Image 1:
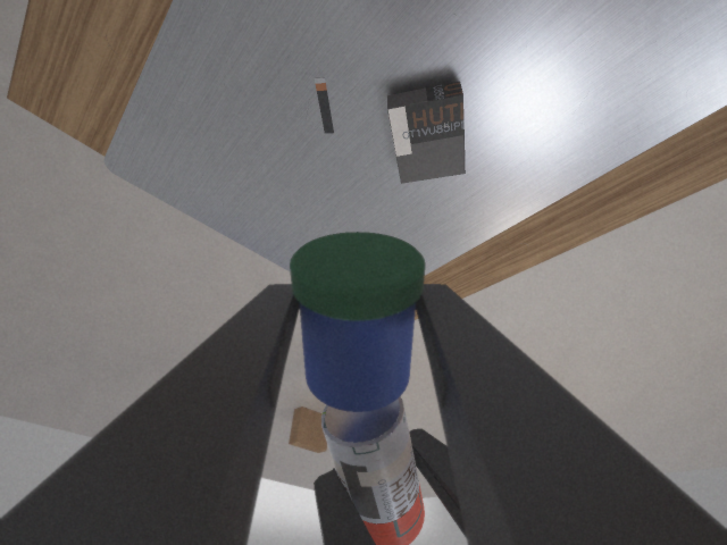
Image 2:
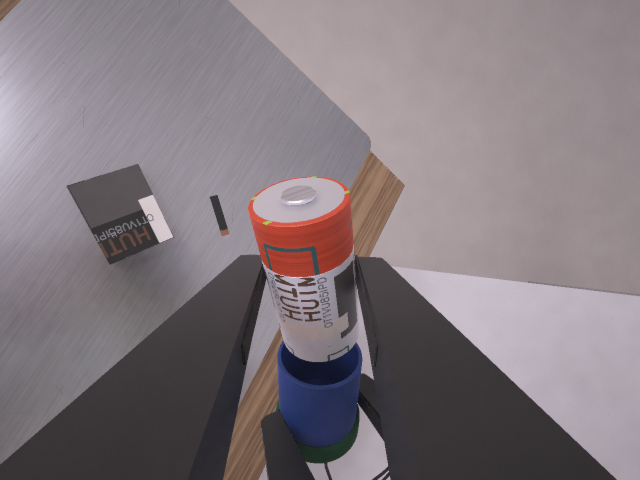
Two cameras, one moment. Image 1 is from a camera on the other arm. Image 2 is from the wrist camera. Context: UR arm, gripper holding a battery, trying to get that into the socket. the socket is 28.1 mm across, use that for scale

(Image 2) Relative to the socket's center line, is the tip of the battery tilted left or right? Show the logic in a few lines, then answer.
Tip at (321, 329)
50 mm back along its center line: (298, 197)
If it were straight, that would be at (326, 185)
The difference has a component of 26.4 px left
At about 3.81 px/mm, that's 26.4 / 3.81 = 6.9 mm
Its rear end leans asin(6.9 / 50) = 8° that way, so its tip points right
Final answer: Right

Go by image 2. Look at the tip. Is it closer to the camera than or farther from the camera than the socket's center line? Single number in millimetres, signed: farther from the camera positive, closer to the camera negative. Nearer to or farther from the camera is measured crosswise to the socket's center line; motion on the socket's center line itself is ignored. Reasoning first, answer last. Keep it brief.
Image 2: tip at (321, 329), socket at (319, 353)
Image 1: tip at (362, 410), socket at (357, 371)
Let g be the gap along the axis, d the offset away from image 2's camera, and s the offset to the right in image 2
s ≈ 0.1 mm
In image 2 it looks 7.7 mm out along the axis: 0.71 g + 0.71 d = 7.7
In image 1 it looks 11.6 mm out along the axis: 0.73 g - 0.58 d + 0.35 s = 11.6
Solving: g = 13.6 mm, d = -2.8 mm
Final answer: -2.8

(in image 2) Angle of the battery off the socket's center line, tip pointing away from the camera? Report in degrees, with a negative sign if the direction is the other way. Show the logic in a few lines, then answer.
If it were straight, the battery would be seen about 49° from end-on
It's seen about 41° from end-on
Its rear end leans 49 - 41 = 8° closer to the camera, so its tip points farther from the camera
Final answer: 8
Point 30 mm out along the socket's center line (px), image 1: (357, 439)
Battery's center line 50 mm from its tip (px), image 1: (388, 513)
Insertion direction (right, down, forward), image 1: [0.00, -0.88, -0.47]
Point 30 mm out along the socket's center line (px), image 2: (322, 283)
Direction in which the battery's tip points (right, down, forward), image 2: [0.12, 0.82, 0.56]
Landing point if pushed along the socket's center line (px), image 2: (319, 359)
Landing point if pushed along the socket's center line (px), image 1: (362, 377)

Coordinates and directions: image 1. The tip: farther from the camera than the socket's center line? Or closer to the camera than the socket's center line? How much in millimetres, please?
Closer, 2.4 mm

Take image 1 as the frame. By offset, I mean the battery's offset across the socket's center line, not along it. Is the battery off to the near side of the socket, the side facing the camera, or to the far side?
near

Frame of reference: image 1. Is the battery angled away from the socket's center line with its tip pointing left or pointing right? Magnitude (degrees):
Left, 11°

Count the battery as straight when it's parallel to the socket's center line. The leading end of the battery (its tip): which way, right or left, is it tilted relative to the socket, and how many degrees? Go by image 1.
Left, 11°

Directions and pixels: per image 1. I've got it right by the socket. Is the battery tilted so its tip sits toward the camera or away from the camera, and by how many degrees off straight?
Tip away from the camera, 3°

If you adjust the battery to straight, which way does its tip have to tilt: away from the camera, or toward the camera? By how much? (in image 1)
Toward the camera, 3 degrees
